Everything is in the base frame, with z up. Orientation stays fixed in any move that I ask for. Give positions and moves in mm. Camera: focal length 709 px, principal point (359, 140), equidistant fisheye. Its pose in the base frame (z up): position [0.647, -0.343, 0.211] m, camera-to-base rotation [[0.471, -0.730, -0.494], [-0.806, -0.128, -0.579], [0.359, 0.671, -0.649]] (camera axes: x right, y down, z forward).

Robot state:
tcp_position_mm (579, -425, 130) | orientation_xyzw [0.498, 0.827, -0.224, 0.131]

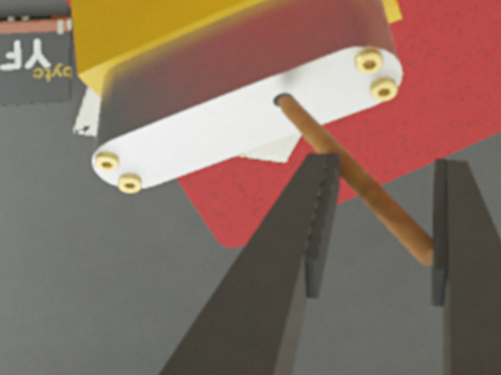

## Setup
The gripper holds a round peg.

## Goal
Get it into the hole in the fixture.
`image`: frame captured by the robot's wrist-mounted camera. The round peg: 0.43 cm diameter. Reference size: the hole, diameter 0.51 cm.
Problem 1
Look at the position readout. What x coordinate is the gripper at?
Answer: 579
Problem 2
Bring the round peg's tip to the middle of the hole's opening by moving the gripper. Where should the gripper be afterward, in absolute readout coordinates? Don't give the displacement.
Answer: (577, -427, 128)
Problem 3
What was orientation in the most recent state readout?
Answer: [0.498, 0.827, -0.224, 0.131]
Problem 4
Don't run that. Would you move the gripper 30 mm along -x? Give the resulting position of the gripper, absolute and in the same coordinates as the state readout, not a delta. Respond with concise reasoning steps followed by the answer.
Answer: Now at (579, -425, 130)
Move by (-30, 0, 0)
x: 579 - 30 = 549
y: -425 + 0 = -425
z: 130 + 0 = 130
Answer: (549, -425, 130)
